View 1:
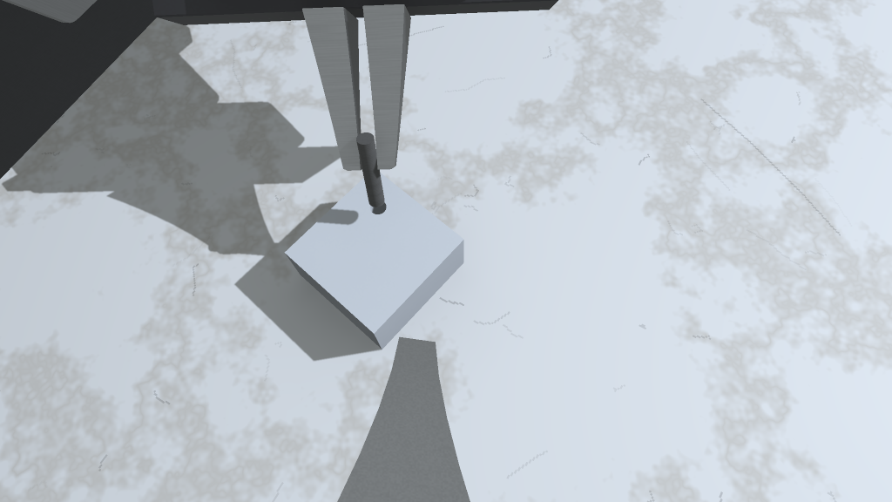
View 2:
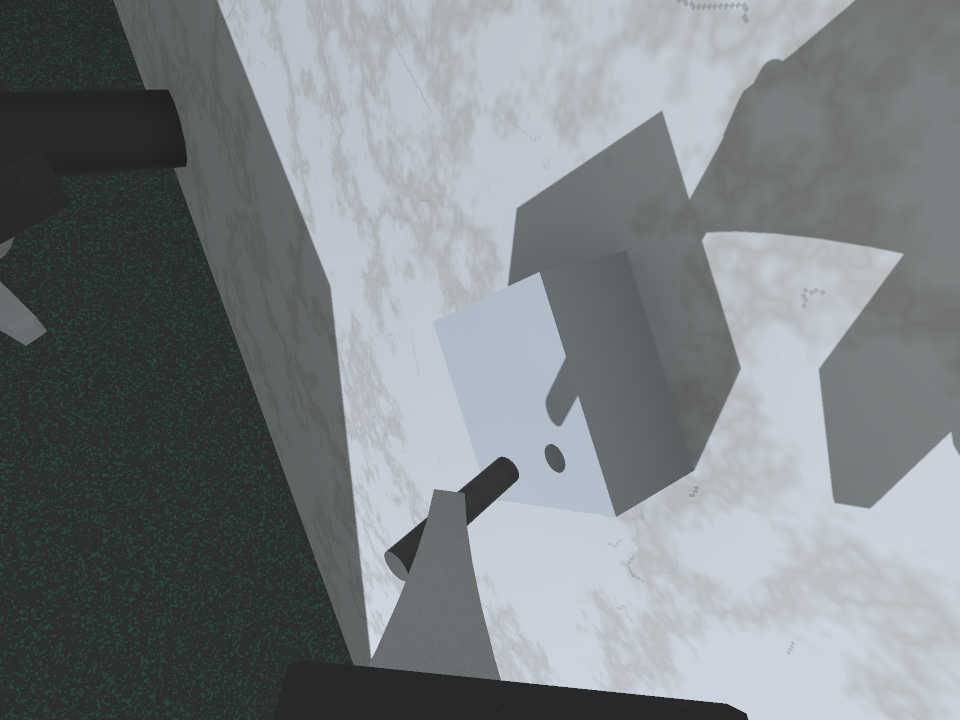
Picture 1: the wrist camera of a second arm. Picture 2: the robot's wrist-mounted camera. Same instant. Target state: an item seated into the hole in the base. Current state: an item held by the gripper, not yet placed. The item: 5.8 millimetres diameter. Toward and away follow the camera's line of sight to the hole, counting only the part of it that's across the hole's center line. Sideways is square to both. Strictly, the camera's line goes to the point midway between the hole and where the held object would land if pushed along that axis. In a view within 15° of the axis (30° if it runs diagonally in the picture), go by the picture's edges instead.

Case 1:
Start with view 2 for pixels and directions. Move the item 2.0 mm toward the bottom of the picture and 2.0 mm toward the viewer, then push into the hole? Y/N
No. Tilt the item's tail end 13° toward the top of the picture and 7° away from the viewer, pivoting on its tip. Then make that move, and push it straight in.
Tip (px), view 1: [376, 201]
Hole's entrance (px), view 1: [378, 207]
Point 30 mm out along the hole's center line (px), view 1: [366, 166]
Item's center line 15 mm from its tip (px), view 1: [371, 171]
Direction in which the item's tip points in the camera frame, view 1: [0.04, 0.61, 0.79]
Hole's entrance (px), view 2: [554, 458]
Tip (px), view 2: [507, 469]
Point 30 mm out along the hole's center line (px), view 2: [428, 518]
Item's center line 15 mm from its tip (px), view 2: [456, 513]
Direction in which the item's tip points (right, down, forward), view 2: [0.65, -0.41, 0.65]
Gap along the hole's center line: 10.0 mm
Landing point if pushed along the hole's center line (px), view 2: [545, 451]
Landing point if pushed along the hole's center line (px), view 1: [380, 213]
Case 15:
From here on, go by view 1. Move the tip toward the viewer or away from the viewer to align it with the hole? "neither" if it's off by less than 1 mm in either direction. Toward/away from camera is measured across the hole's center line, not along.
Away
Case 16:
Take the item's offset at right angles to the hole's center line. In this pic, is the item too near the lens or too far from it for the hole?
Too near
